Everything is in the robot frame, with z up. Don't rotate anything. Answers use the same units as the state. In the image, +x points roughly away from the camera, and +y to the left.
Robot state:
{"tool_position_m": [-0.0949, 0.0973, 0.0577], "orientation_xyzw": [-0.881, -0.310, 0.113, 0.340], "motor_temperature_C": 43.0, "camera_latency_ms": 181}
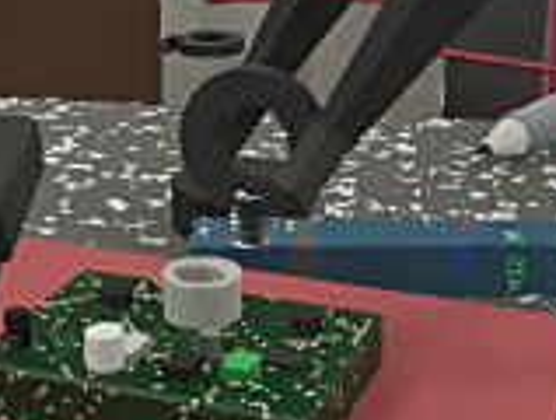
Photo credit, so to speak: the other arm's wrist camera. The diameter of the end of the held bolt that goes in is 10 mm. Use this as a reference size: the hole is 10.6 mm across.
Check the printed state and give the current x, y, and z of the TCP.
[-0.0949, 0.0973, 0.0577]
